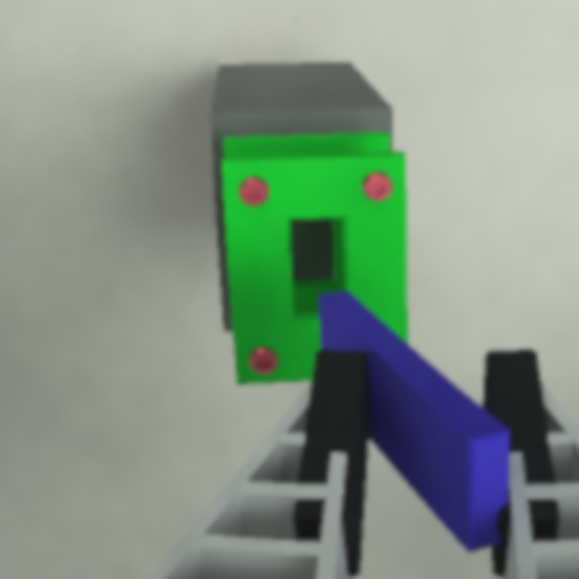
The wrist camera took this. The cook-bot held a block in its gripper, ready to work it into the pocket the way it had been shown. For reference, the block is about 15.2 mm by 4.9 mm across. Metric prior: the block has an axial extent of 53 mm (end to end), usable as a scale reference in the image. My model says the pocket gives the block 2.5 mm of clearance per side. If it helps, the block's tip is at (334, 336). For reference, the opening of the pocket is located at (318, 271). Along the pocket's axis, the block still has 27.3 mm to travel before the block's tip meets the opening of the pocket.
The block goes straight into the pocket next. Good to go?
Not yet. Tilt the block's back end 13° left, pivoting on its tip. Then slide it straight in.
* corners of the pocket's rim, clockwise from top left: (290, 221), (343, 219), (346, 318), (294, 321)
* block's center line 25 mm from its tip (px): (394, 399)
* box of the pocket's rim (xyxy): [290, 219, 346, 321]
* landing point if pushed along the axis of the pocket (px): (318, 275)
